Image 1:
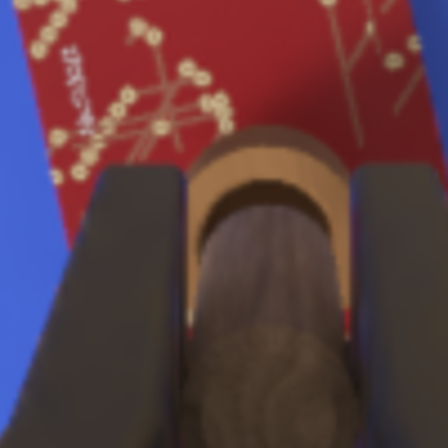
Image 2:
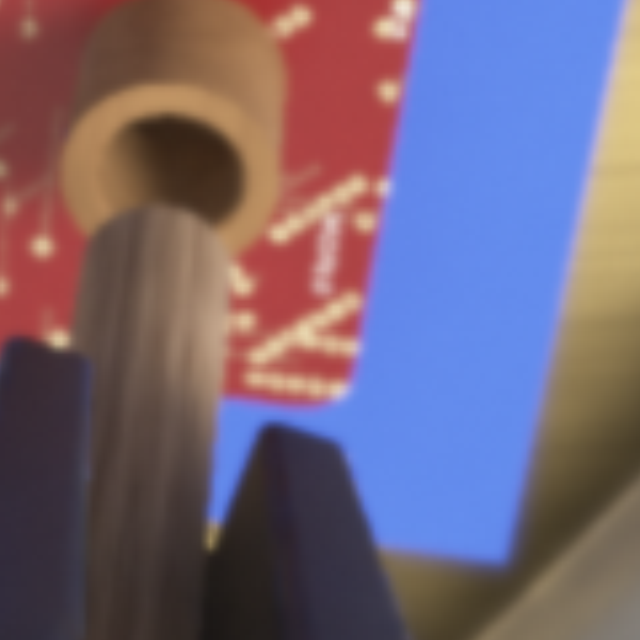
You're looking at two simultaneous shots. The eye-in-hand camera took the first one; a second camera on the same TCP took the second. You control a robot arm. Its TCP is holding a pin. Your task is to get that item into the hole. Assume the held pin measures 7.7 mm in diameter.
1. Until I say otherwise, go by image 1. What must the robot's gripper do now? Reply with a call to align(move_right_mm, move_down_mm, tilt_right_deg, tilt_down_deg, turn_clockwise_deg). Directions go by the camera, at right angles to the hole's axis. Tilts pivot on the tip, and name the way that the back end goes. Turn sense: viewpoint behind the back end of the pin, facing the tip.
align(-0.1, -0.1, 0, 0, 0)
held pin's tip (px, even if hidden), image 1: (268, 271)
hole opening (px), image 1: (267, 246)
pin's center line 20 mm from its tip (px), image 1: (268, 341)
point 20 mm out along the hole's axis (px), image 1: (266, 309)
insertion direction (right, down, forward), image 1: [0.00, 0.03, 1.00]
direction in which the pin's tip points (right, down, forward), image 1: [0.00, 0.03, 1.00]
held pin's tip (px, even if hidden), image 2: (157, 258)
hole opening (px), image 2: (169, 179)
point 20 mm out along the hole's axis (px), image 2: (141, 401)
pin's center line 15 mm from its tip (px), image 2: (135, 436)
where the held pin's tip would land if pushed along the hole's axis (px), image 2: (168, 177)
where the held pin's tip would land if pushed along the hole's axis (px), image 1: (268, 248)
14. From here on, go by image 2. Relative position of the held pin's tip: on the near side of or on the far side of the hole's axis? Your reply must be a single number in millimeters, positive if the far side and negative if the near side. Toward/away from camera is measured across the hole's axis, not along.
-0.1
